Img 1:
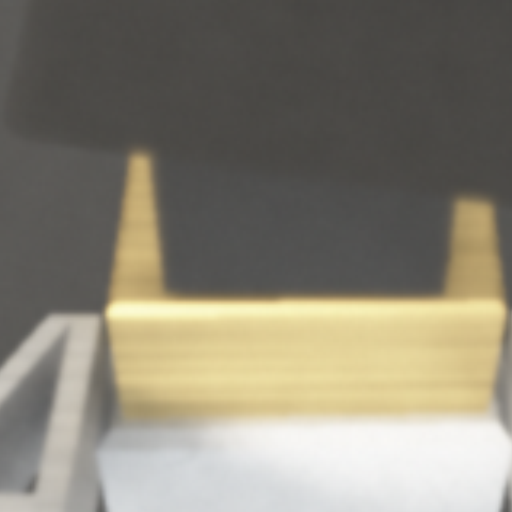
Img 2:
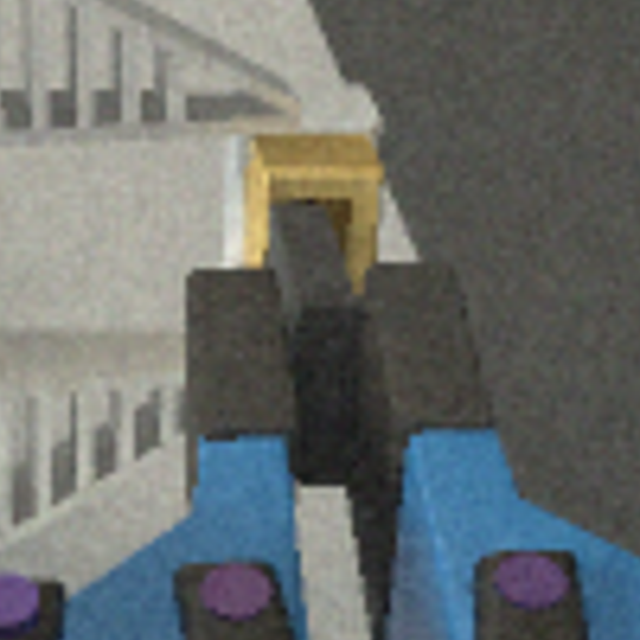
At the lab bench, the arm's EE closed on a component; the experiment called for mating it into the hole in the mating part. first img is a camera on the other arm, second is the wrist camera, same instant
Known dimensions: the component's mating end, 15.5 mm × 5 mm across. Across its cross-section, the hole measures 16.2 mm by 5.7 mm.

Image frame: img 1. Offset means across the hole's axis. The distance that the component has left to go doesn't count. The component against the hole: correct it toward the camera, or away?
away
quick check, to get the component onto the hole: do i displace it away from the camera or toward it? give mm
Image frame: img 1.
away from the camera, 3 mm
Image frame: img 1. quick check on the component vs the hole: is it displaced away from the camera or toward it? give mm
toward the camera, 3 mm
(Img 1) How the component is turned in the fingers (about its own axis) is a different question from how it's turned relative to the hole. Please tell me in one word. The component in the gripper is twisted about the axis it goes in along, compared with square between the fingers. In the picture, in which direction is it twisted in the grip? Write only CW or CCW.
CW
